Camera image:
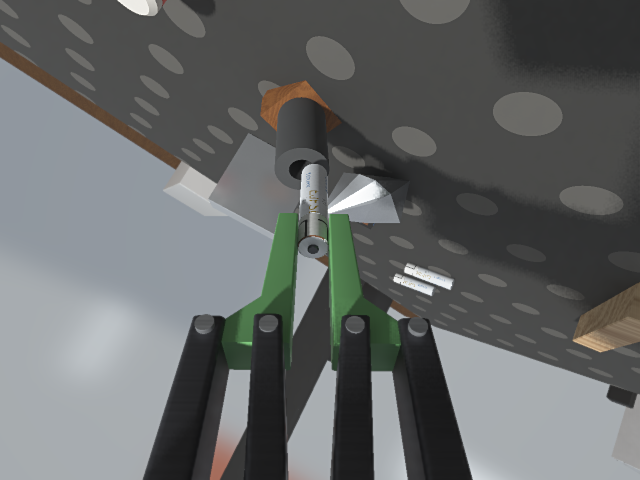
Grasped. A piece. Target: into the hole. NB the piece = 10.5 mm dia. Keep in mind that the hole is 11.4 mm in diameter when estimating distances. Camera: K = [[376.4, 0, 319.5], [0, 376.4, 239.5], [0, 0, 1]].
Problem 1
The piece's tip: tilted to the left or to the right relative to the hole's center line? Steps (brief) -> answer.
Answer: Tip at [314, 174]
30 mm back along its center line: [313, 220]
If it were straight, that would be at [316, 230]
The difference has a component of 2.8 px to the left
At about 2.79 px/mm, that's 2.8 / 2.79 = 1.0 mm
Its back end leans asin(1.0 / 30) = 2° that way, so its tip points to the right
Answer: Right

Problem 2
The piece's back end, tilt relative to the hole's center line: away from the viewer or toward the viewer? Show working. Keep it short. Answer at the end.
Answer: If it were straight, the piece would be seen about 42° from end-on
It's seen about 32° from end-on
Its back end leans 42 - 32 = 10° toward the viewer, so its tip points away from the viewer
Answer: Toward

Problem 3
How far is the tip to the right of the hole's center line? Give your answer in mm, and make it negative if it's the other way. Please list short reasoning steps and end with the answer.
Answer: Tip at [314, 174], hole at [302, 170]
Gap along the axis ≈ 6.0 mm
Pushed straight in, it lands at [314, 164]
Its miss has a component of 12.1 px to the right
Scale that way ≈ 2.35 px/mm
Offset = 12.1 / 2.35 = 5.1 mm
Answer: 5.1

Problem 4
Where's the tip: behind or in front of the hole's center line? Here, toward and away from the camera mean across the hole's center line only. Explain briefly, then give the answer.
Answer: Tip at [314, 174], hole at [302, 170]
Gap along the axis ≈ 6.0 mm
Pushed straight in, it lands at [314, 164]
Its miss has a component of 5.2 px toward the viewer
Scale that way ≈ 1.82 px/mm
Offset = 5.2 / 1.82 = 2.9 mm
Answer: In front
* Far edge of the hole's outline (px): [302, 180]
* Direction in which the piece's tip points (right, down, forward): [0.00, -0.67, 0.74]
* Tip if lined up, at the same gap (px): [302, 179]
